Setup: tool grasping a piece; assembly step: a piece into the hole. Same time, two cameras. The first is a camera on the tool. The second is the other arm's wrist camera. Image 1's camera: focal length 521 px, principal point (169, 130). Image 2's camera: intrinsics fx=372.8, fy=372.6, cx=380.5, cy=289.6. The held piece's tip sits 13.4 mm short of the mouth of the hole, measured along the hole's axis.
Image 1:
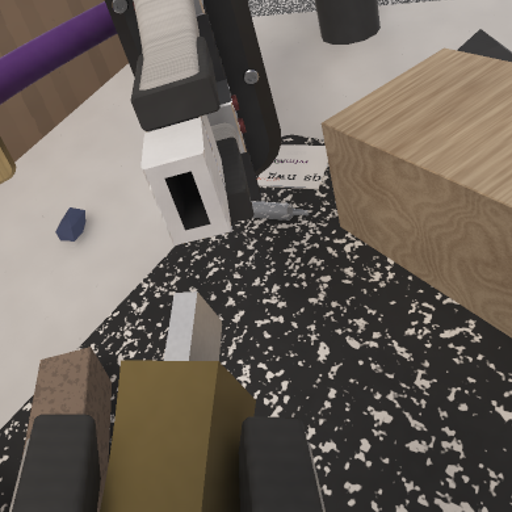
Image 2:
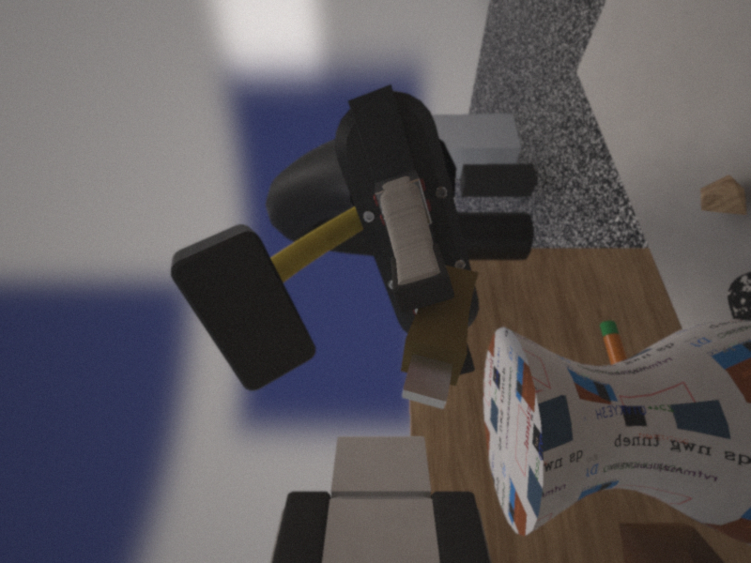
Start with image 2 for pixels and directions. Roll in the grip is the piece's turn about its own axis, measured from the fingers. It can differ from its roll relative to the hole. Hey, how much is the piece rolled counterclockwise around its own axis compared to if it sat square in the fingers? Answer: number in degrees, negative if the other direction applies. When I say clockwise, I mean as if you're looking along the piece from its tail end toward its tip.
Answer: +25
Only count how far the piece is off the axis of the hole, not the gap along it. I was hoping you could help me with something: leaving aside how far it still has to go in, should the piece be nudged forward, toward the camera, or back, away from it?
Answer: back
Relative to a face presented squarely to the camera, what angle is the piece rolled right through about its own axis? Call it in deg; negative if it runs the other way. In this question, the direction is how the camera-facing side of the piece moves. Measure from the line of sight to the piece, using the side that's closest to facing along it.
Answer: +1
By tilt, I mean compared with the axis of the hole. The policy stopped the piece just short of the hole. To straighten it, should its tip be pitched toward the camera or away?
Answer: Its tip should be pitched toward the camera.
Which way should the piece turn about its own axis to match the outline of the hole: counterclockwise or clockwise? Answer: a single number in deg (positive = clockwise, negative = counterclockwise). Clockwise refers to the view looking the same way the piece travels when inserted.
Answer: +5
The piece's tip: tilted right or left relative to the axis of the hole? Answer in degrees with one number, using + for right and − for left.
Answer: -17
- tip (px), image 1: (199, 306)
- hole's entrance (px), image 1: (188, 201)
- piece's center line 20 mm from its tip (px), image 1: (181, 455)
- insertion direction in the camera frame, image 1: [0.01, -0.47, 0.88]
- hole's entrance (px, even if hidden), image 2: (380, 452)
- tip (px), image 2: (423, 399)
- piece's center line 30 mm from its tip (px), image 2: (443, 311)
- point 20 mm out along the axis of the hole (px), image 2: (380, 385)
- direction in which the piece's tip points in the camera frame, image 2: [-0.27, 0.66, -0.70]
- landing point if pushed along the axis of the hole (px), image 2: (429, 447)
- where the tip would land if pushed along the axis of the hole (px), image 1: (196, 248)
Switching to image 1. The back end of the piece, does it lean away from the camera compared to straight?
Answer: Yes
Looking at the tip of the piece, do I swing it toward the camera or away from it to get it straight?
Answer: Away
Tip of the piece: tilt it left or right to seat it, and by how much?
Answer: Left by 9°
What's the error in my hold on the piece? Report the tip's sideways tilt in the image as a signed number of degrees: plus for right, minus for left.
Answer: 9°
